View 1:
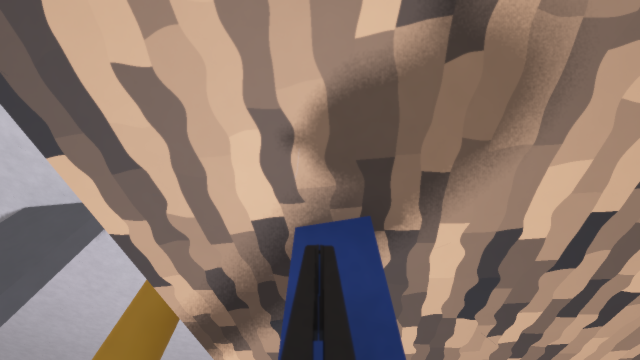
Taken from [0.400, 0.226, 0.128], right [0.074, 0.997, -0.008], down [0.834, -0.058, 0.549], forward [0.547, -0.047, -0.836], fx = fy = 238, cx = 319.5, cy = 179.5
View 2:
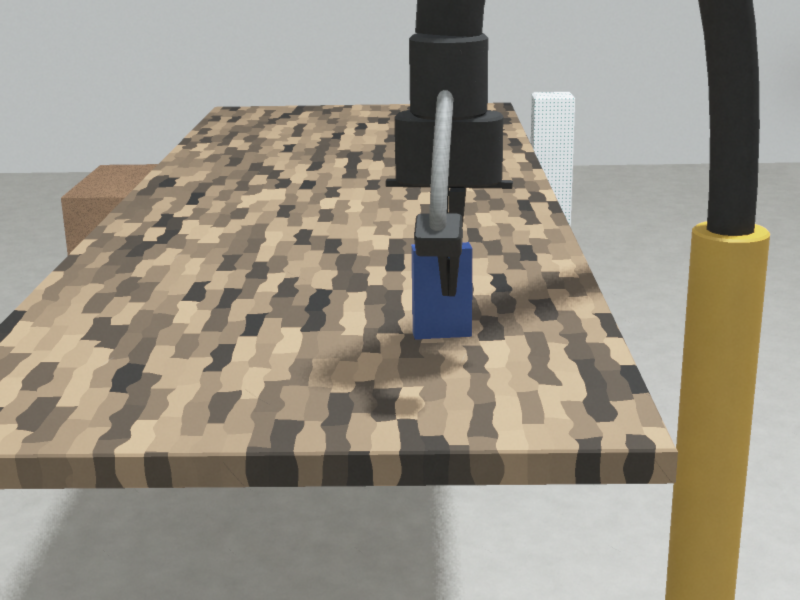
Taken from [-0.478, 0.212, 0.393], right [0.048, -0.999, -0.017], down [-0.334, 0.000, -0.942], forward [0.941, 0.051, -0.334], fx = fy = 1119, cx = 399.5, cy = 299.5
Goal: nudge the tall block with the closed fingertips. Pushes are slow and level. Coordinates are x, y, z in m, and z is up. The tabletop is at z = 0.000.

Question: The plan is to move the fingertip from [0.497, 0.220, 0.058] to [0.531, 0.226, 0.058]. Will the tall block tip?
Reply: Yes
